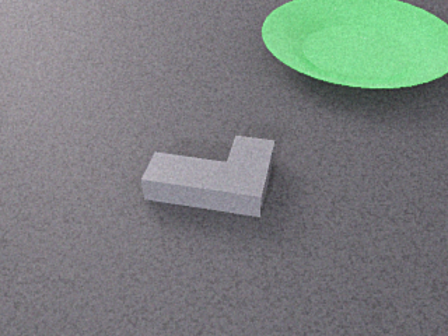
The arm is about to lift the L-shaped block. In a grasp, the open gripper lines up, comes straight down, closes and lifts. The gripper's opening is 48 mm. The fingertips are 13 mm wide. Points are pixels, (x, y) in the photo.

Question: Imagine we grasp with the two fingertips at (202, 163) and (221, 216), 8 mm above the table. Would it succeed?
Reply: Yes.
